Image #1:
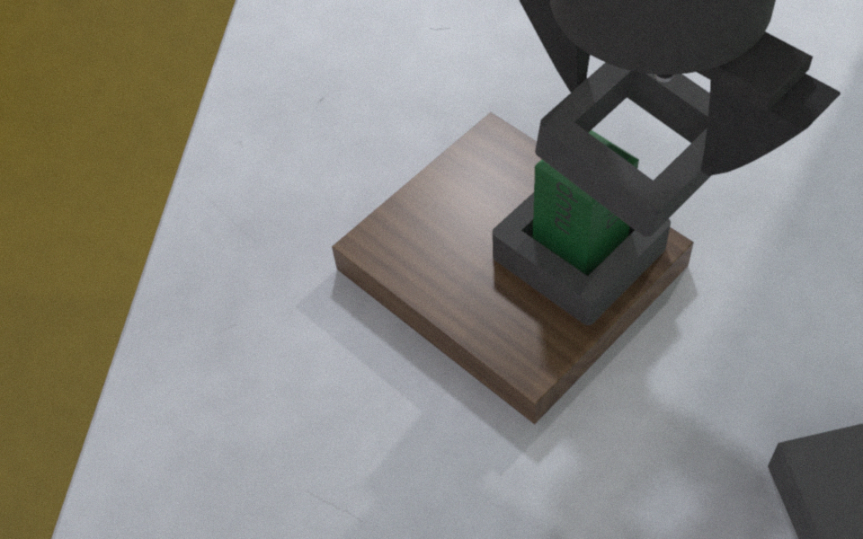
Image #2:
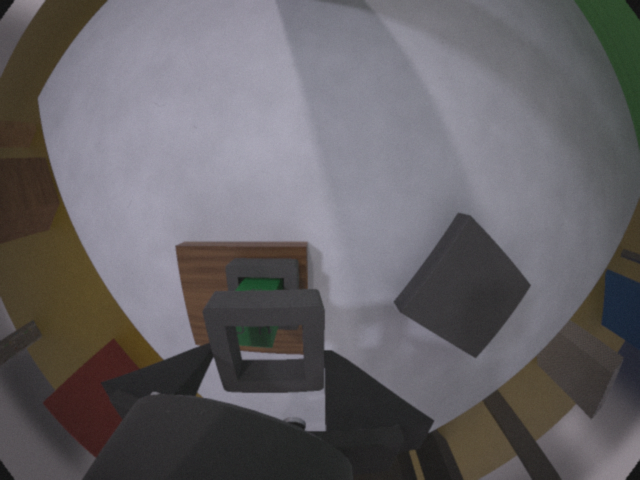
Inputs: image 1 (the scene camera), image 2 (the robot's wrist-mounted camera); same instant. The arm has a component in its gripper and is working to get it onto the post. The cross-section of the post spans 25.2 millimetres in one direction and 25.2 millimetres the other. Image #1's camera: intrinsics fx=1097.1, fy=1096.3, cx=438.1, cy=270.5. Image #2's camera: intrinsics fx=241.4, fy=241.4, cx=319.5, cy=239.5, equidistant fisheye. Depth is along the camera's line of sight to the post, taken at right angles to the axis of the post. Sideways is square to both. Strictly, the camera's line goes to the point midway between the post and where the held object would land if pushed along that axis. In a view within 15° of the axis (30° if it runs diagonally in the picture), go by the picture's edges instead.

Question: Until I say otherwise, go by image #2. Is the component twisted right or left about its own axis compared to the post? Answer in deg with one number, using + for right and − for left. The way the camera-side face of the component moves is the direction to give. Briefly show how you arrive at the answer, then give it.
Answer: Across its leading end, its midline runs from [221, 334] to [319, 333]
Matched to the post, that would run from [221, 334] to [319, 333]
So it's rolled about 0°
Final answer: 0
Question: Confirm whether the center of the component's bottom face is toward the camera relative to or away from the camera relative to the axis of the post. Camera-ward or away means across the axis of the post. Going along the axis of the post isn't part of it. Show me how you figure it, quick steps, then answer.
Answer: Image #2: leading end at [269, 335], post at [246, 330]
Image #1: leading end at [634, 151], post at [587, 158]
Let g be the gap along the axis, d the offset away from image #2's camera, and s the offset to the right in image #2
s ≈ 11.6 mm
In image #2 it looks -2.8 mm out along the axis: 0.61 g + 0.79 d - 0.06 s = -2.8
In image #1 it looks 3.4 mm out along the axis: 0.65 g - 0.38 d - 0.65 s = 3.4
Solving: g = 10.5 mm, d = -10.8 mm
Final answer: Toward
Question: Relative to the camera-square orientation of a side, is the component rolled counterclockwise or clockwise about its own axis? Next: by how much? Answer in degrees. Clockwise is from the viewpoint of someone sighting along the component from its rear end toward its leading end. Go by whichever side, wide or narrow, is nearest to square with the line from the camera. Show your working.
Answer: Across its leading end, its midline runs from [221, 334] to [319, 333]
Square to the camera, that would run from [220, 327] to [318, 339]
So it's rolled about 10° counterclockwise
Final answer: Counterclockwise, 10°
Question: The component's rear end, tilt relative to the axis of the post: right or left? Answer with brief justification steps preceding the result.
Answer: Leading end at [269, 335]
10 mm back along its center line: [268, 347]
If it were straight, that would be at [265, 347]
The difference has a component of 2.7 px right
At about 2.27 px/mm, that's 2.7 / 2.27 = 1.2 mm
Its rear end leans asin(1.2 / 10) = 7° that way, so its leading end points left
Final answer: Right
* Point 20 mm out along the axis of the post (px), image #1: [590, 118]
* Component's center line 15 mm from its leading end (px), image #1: [643, 123]
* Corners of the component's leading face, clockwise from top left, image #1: [531, 152], [623, 70], [736, 150], [647, 240]
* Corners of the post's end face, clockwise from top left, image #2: [225, 311], [263, 314], [267, 347], [231, 344]
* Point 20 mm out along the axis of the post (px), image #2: [235, 352]
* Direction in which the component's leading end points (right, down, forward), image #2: [-0.13, -0.22, 0.97]
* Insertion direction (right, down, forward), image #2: [0.00, -0.21, 0.98]
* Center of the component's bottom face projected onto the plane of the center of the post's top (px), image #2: [273, 323]
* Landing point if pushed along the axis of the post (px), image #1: [631, 172]
